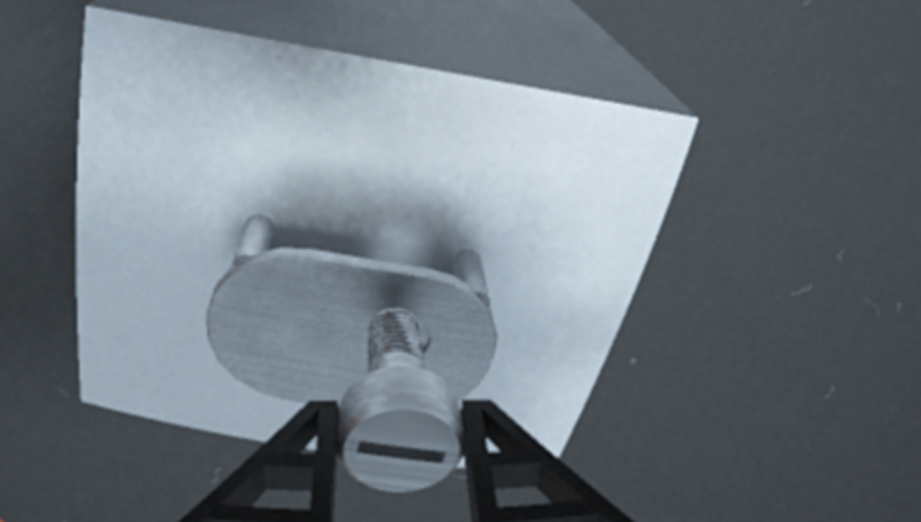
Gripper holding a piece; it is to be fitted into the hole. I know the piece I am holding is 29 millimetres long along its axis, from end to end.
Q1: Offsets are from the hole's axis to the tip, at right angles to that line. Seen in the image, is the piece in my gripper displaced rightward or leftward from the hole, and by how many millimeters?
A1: Leftward, 1.2 mm
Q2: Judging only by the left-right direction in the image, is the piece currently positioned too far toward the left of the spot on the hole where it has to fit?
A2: Yes
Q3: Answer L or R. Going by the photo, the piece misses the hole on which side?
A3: L
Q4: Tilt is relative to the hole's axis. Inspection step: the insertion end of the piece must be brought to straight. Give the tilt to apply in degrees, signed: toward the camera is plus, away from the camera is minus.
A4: 6°
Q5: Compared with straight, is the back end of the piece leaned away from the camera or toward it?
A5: Toward the camera
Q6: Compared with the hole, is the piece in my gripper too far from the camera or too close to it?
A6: It's too close to the camera.
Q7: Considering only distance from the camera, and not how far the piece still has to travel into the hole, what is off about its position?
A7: It is too close to the camera
